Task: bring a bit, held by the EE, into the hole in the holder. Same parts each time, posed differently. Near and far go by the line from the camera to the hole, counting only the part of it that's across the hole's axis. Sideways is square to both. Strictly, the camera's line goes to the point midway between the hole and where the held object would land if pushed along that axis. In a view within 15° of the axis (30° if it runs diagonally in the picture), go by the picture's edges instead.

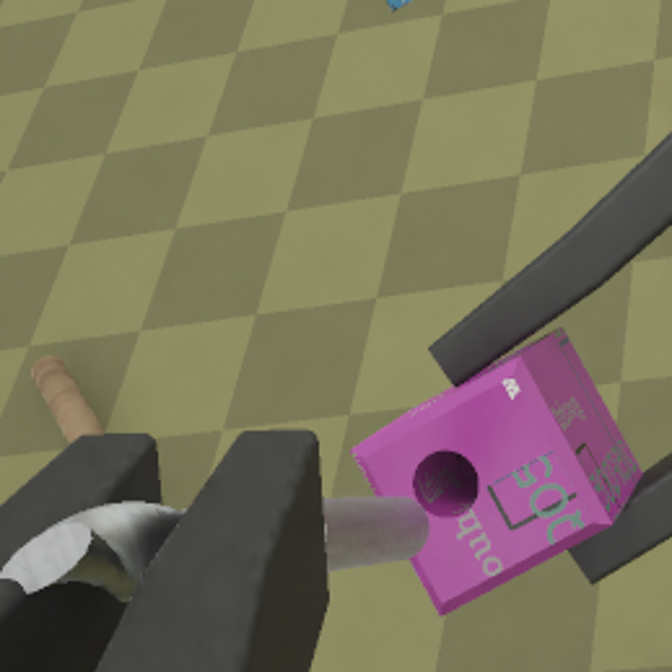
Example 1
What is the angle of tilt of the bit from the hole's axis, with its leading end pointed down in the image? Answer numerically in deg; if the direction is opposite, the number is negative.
13

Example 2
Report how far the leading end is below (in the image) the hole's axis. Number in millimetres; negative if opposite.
0.4

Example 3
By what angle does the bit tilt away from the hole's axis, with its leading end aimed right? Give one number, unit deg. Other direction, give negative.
0
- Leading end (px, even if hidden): [400, 528]
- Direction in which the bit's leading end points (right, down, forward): [0.11, 0.21, 0.97]
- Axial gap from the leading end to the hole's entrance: 20.6 mm

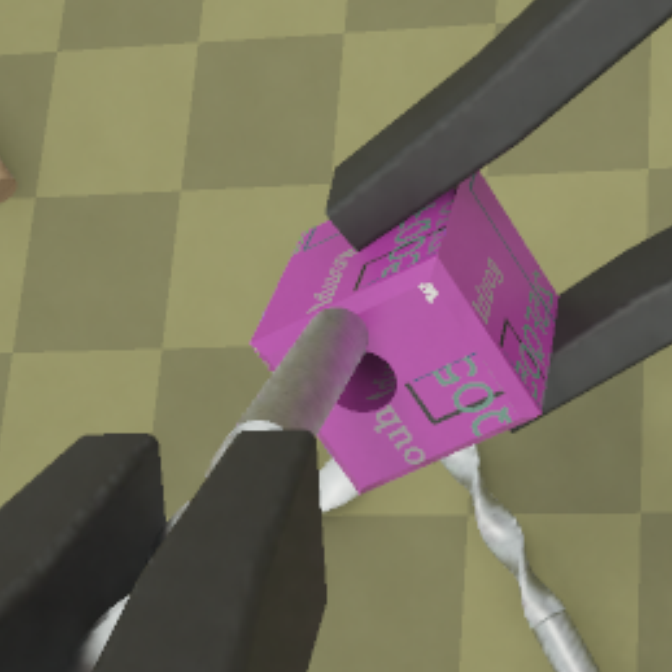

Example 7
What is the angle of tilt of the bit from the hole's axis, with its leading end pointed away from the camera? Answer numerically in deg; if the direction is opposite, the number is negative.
12

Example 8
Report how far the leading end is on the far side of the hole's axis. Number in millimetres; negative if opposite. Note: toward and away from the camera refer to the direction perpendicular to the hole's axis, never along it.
-5.9

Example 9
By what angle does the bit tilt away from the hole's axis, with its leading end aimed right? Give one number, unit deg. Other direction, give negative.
4
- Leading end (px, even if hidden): [338, 335]
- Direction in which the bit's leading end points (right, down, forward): [-0.02, -0.19, 0.98]
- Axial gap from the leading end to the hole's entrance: 0.8 mm

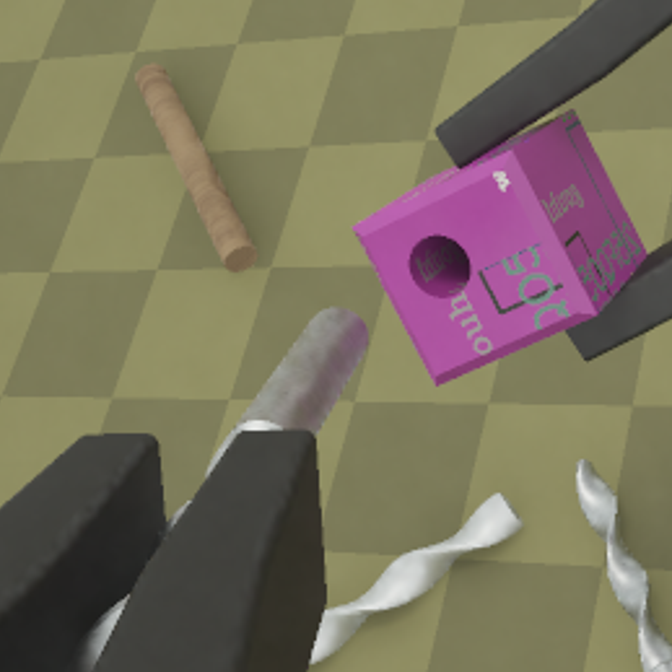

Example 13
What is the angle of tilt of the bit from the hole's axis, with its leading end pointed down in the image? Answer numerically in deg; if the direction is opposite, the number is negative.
1

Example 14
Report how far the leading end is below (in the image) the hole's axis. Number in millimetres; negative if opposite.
0.2

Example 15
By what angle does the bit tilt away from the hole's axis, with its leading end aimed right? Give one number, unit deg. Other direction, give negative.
-13
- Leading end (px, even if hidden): [338, 335]
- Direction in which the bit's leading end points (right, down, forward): [-0.02, -0.19, 0.98]
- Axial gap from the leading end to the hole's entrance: 28.5 mm

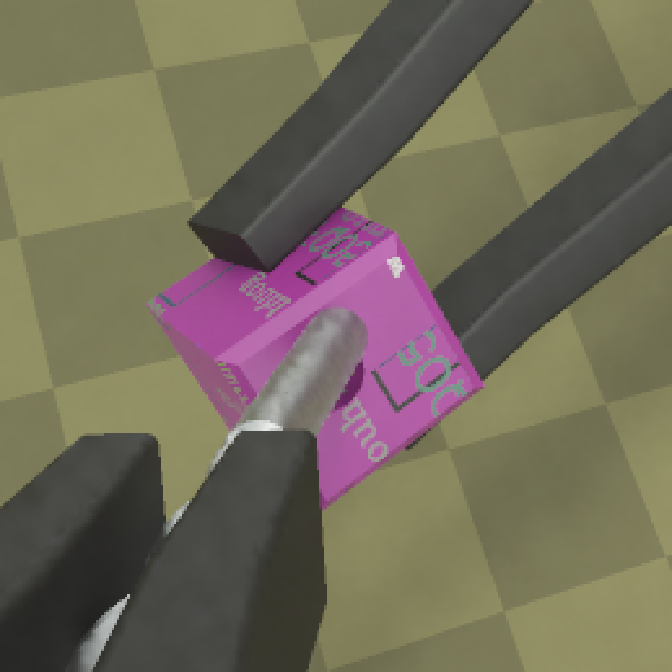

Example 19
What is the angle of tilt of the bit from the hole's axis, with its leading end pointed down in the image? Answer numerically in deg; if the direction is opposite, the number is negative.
-1

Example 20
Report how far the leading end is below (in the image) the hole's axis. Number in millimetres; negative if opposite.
-6.4

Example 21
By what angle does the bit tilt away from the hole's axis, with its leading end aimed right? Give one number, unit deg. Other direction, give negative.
33
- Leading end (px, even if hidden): [338, 335]
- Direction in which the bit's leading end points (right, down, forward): [-0.02, -0.19, 0.98]
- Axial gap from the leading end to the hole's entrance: 4.0 mm

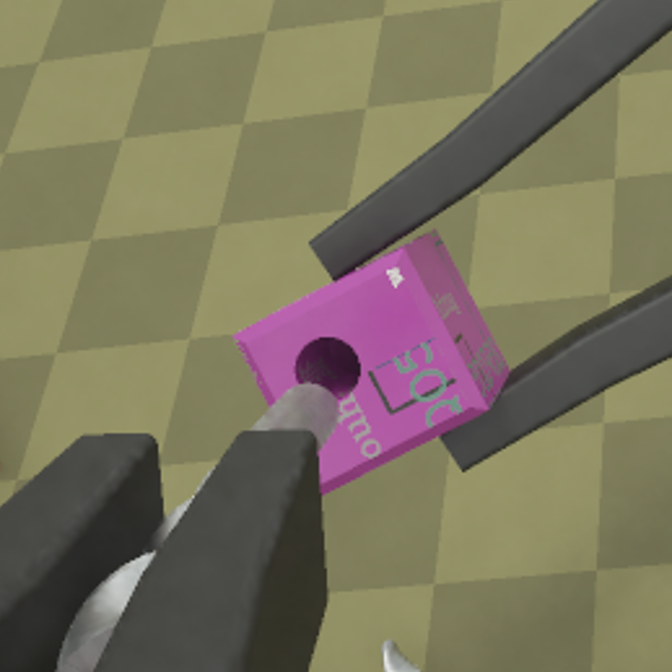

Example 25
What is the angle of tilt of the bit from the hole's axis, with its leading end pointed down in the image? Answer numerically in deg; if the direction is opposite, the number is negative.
0

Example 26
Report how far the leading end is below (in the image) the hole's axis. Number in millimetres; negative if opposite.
0.6

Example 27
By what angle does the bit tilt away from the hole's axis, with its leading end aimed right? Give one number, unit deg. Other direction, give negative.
-4
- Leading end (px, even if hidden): [308, 412]
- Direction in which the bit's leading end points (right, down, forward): [-0.08, -0.03, 1.00]
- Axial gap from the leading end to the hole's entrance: 26.3 mm

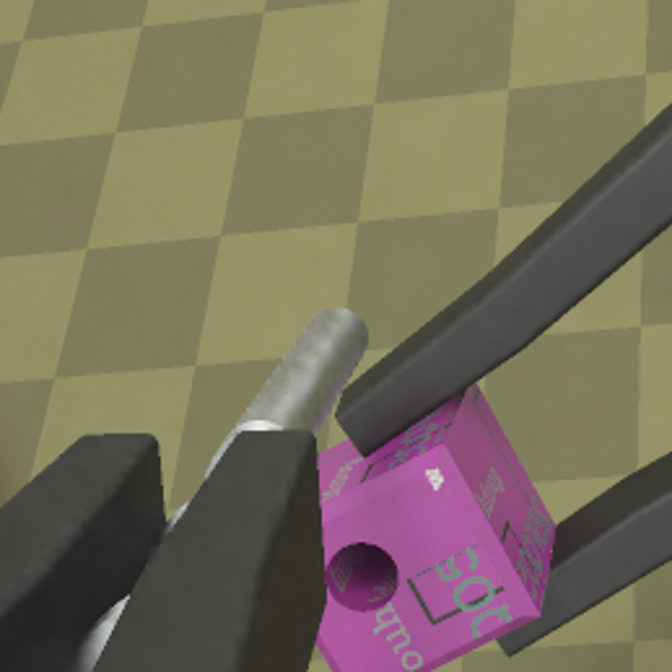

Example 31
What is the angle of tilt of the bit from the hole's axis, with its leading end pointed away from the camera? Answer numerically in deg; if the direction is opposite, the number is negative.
-3

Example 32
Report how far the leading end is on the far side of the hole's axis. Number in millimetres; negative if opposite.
-25.7
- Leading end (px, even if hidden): [338, 335]
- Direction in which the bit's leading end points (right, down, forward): [-0.02, -0.19, 0.98]
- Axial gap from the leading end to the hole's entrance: 1.0 mm
